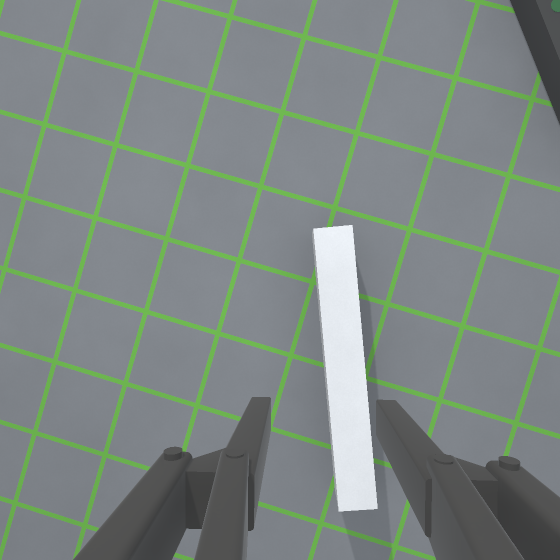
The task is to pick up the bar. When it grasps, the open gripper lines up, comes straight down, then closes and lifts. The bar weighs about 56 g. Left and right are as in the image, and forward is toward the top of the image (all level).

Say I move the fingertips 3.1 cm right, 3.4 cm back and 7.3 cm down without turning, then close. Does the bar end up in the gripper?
No.
